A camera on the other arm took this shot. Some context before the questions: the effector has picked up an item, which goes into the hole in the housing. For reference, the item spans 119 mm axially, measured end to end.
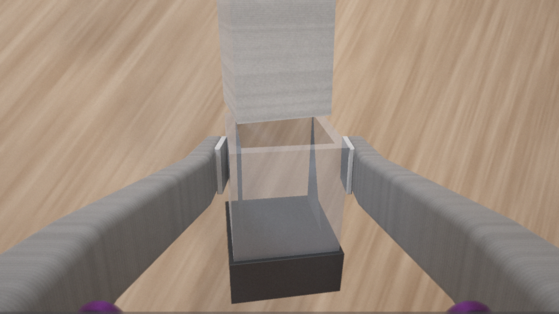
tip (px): [273, 107]
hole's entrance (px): [281, 128]
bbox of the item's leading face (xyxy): [223, 94, 331, 124]
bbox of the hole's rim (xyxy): [235, 113, 335, 148]
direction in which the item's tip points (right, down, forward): [0.01, 0.92, 0.39]
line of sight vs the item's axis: 75 deg
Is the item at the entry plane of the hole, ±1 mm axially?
no
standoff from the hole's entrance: 8.0 mm
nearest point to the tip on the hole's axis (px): [281, 106]
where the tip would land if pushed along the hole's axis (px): [273, 129]
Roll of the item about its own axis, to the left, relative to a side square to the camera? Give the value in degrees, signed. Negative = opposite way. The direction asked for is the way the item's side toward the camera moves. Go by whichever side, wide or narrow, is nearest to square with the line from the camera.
-14
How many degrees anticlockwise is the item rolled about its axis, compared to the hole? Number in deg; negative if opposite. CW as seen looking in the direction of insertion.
6
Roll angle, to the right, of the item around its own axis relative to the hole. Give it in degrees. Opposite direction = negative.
6
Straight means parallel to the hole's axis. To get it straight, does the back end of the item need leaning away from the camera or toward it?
Toward the camera
